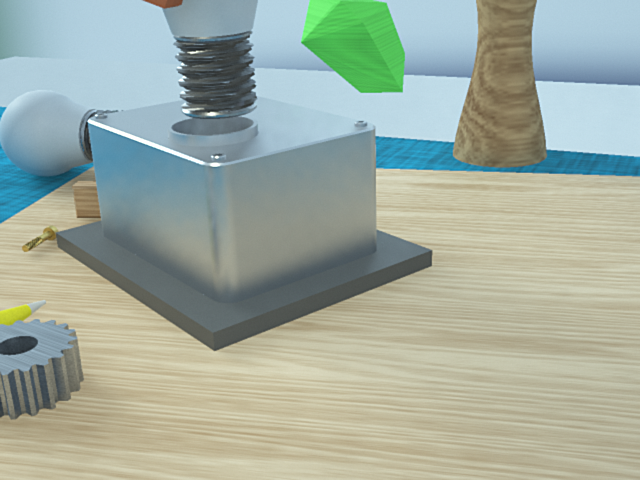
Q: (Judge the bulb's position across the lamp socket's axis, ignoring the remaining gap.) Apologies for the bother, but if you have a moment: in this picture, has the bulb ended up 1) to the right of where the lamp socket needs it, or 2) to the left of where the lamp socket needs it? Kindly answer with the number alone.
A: 1

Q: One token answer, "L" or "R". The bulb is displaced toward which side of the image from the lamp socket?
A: R

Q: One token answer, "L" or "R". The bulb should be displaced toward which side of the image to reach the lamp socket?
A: L
